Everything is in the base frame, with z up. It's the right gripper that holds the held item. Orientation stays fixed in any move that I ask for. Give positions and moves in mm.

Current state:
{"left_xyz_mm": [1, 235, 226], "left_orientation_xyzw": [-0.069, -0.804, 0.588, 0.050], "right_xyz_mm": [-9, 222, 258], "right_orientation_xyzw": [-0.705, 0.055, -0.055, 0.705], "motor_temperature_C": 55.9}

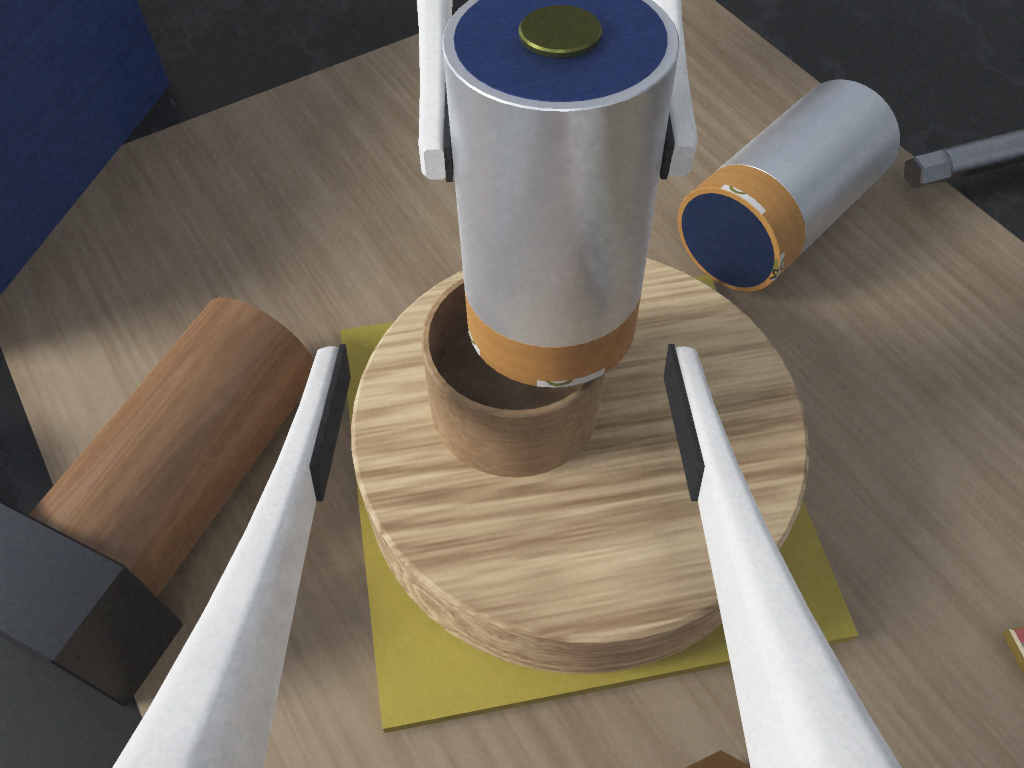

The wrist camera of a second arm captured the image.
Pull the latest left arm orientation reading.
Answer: [-0.069, -0.804, 0.588, 0.050]

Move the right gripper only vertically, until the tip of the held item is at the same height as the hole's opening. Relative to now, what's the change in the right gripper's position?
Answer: [0, 0, -2]
